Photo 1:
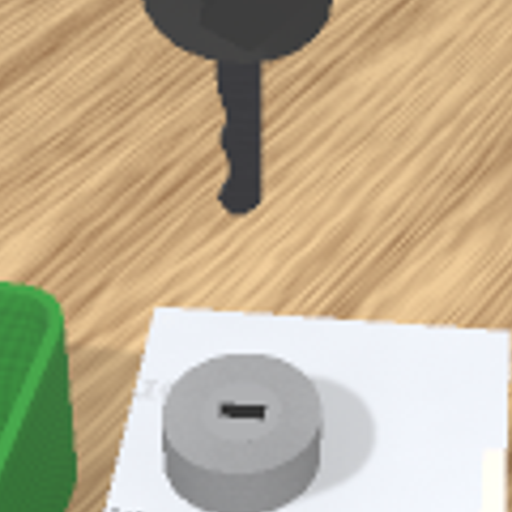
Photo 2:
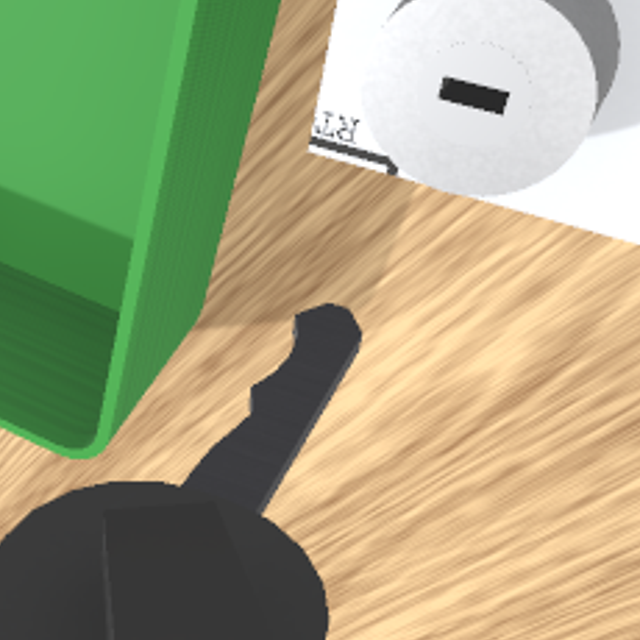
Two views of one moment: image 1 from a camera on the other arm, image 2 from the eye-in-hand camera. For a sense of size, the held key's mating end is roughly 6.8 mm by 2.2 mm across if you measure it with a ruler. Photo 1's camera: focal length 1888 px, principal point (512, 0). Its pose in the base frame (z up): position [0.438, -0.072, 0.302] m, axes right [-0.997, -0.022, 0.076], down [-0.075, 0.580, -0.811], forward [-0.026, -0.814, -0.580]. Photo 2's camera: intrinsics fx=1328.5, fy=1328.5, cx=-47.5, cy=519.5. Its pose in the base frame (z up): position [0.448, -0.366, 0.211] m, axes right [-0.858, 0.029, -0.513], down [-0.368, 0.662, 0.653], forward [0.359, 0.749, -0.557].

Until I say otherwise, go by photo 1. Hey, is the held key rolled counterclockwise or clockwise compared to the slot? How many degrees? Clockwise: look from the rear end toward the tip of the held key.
3° counterclockwise
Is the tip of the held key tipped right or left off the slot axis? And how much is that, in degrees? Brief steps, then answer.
Tip at (239, 211)
20 mm back along its center line: (238, 106)
If it were straight, that would be at (238, 107)
The difference has a component of 0.3 px right
At about 7.04 px/mm, that's 0.3 / 7.04 = 0.0 mm
Its rear end leans asin(0.0 / 20) = 0° that way
So: 0°
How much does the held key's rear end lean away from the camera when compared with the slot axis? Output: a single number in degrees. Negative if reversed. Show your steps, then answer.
Tip at (239, 211)
20 mm back along its center line: (238, 106)
If it were straight, that would be at (238, 107)
The difference has a component of 1.1 px farther from the camera
At about 4.39 px/mm, that's 1.1 / 4.39 = 0.3 mm
Its rear end leans asin(0.3 / 20) = 1° that way, so its tip points closer to the camera
So: 1
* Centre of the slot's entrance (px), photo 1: (242, 411)
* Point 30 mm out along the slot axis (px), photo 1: (240, 277)
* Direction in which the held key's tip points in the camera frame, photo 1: [-0.08, 0.82, 0.57]
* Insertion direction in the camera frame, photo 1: [-0.08, 0.81, 0.58]
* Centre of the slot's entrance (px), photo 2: (473, 95)
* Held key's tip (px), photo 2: (337, 314)
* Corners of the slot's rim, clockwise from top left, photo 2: (443, 75), (510, 92), (502, 115), (437, 98)
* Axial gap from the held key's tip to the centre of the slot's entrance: 43.8 mm
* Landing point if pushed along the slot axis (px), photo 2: (472, 95)
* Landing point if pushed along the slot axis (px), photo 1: (241, 411)
